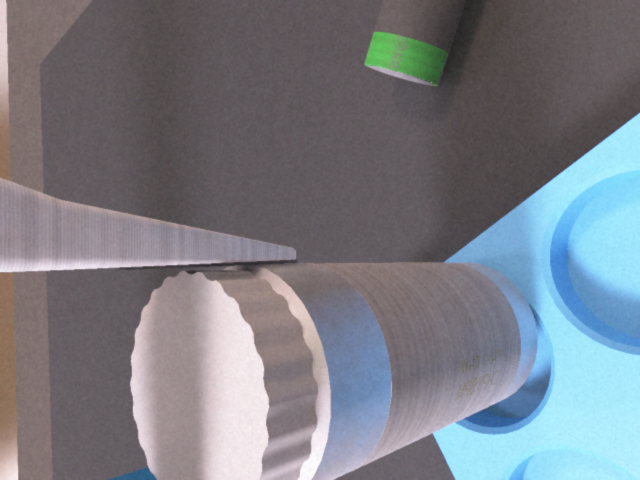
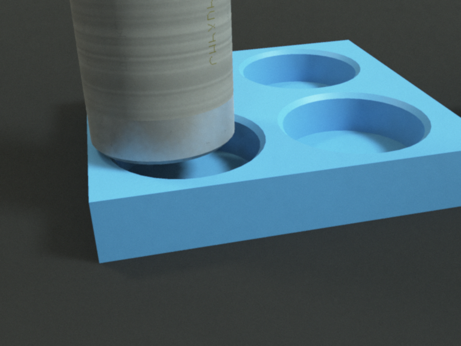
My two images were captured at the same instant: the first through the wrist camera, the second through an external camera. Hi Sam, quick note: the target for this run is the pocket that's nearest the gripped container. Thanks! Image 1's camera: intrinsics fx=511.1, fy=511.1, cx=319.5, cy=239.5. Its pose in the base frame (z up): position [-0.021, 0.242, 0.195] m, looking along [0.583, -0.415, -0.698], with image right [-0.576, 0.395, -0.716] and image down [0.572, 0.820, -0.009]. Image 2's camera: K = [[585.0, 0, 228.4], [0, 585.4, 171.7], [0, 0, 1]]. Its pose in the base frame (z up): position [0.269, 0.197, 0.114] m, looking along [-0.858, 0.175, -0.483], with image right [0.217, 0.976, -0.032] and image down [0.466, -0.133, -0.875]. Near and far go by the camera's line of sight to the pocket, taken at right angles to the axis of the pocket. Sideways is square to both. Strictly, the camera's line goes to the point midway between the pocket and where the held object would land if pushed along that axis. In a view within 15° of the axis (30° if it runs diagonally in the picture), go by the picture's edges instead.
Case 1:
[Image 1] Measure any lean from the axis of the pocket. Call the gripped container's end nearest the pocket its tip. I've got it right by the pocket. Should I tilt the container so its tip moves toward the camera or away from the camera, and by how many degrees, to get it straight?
Tip toward the camera, 3°
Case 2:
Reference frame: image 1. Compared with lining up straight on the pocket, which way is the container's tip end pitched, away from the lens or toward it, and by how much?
Away from the lens, 3°
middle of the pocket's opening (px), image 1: (475, 354)
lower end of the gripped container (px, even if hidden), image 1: (468, 331)
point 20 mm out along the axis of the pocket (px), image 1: (445, 362)
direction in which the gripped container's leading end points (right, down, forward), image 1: [0.68, 0.03, 0.73]
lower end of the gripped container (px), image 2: (163, 136)
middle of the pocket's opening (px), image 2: (186, 140)
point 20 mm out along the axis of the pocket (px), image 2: (182, 87)
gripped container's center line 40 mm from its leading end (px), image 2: (153, 24)
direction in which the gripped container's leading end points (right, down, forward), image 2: [0.03, 0.90, 0.44]
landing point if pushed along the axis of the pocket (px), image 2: (164, 139)
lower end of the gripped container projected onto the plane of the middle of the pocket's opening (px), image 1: (470, 331)
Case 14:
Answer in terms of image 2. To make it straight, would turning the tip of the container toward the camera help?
No
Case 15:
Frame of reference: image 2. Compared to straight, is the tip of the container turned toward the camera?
Yes
